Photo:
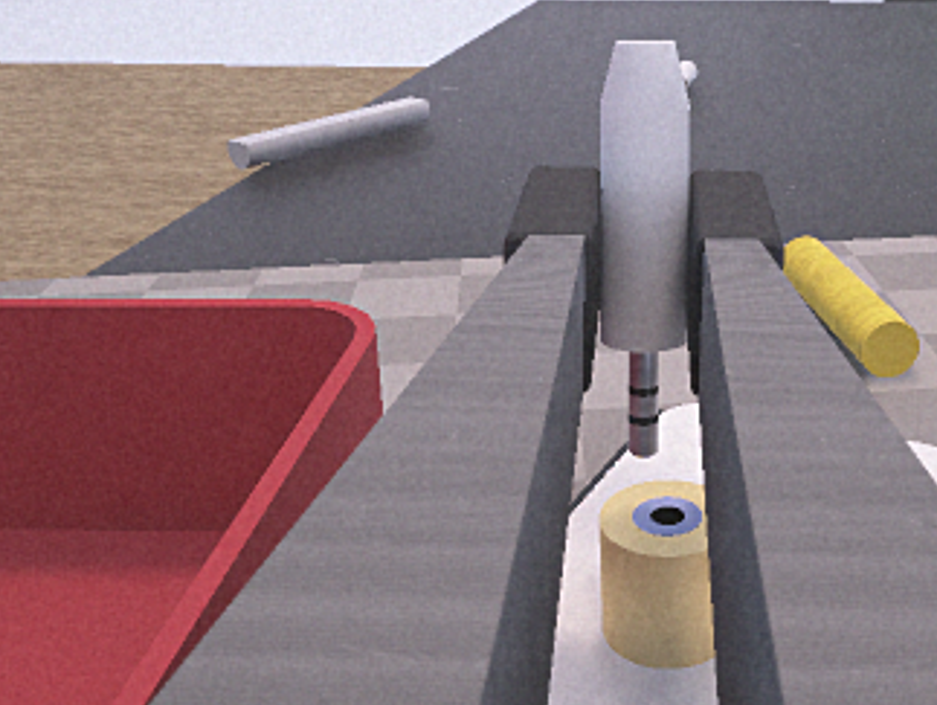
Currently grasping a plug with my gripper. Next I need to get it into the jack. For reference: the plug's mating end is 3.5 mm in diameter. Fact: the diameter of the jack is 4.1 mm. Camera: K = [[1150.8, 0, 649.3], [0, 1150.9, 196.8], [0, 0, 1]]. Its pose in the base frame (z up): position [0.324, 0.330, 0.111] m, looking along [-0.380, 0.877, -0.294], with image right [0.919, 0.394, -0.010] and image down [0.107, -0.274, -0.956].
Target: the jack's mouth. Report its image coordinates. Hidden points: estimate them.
[667, 516]
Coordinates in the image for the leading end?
[643, 454]
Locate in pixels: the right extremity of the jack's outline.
[684, 515]
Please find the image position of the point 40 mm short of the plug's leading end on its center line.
[644, 115]
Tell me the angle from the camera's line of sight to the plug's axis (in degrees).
68°
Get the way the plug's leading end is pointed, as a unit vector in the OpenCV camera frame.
[0.00, 0.99, 0.16]
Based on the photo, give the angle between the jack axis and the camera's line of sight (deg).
57°
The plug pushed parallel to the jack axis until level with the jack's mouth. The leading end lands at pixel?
[644, 507]
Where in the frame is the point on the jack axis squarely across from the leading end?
[667, 462]
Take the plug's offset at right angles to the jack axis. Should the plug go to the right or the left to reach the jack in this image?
The right
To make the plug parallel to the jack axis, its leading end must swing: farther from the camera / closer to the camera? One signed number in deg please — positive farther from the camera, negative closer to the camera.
+8
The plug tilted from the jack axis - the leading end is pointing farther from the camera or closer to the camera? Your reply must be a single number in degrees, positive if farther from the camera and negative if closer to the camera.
-8
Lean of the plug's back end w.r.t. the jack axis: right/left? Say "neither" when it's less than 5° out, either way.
neither
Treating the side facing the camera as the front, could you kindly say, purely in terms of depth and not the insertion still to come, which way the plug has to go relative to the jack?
Toward the front
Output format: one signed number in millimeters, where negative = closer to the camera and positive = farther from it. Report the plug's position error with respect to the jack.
1.9
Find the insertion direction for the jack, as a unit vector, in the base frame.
[0.00, 0.00, -1.00]
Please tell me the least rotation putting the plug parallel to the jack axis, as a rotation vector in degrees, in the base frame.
[8, 2, 0]
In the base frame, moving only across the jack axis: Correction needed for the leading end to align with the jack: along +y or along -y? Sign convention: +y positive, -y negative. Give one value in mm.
-0.6
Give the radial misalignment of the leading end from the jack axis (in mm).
3.3 mm
